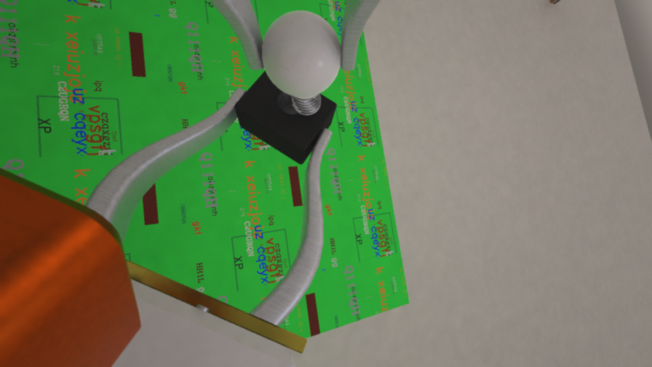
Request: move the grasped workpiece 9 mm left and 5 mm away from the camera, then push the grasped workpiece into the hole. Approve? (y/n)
No. Swing the grasped workpiece's tail end 7.6° right, pivoting on its leading end. Then make that move, and push it straight in.
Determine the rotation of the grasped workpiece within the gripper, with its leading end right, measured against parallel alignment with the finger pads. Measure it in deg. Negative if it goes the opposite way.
0.0
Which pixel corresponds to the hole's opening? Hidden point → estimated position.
(292, 101)
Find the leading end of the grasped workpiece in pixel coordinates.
(306, 103)
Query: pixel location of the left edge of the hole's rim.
(277, 99)
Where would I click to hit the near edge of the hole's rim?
(291, 114)
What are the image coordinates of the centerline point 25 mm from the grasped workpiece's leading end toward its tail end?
(304, 75)
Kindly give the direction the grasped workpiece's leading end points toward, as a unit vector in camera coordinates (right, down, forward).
[-0.01, 0.31, 0.95]
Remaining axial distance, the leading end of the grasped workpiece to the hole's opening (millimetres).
7 mm
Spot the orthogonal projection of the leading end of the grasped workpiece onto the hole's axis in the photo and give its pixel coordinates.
(292, 94)
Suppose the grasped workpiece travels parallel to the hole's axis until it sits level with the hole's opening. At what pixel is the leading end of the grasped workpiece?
(306, 109)
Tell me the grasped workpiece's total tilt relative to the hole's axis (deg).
7.6
